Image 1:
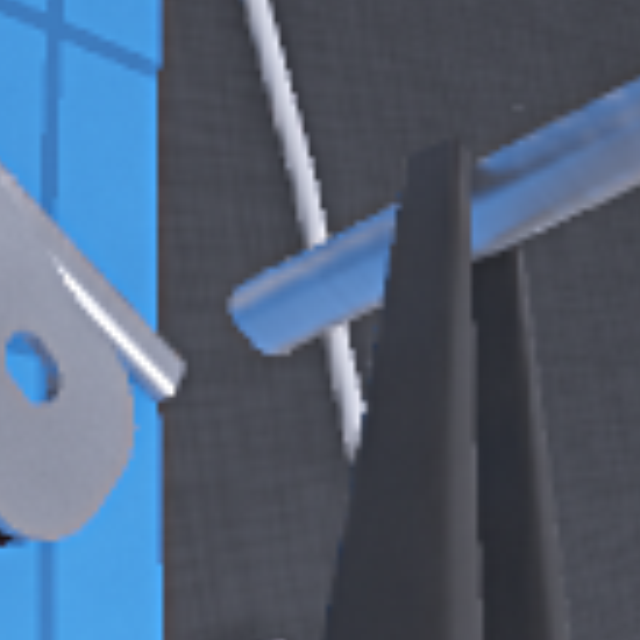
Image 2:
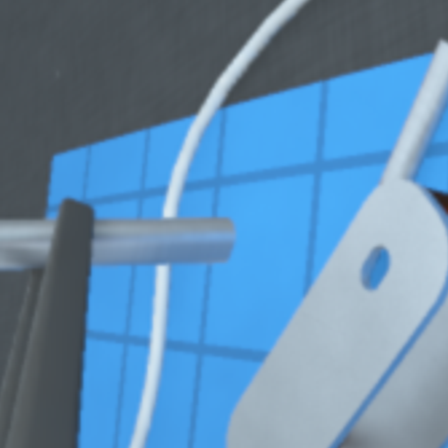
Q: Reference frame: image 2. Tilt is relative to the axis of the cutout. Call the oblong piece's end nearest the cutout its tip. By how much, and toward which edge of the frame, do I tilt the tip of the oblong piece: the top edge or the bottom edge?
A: 9° toward the bottom edge
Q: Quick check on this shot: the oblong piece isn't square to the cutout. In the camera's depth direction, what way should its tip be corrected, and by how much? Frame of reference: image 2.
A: Away from the camera, 6°
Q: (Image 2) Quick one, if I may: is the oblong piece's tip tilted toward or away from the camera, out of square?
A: Toward
